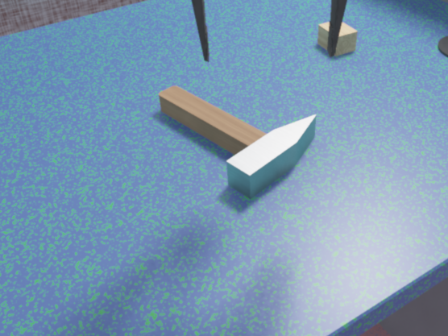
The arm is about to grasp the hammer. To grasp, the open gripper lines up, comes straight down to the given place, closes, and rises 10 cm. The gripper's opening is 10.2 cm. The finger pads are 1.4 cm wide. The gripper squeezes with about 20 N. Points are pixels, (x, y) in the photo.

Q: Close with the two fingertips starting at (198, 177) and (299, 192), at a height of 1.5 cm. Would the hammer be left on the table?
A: Yes
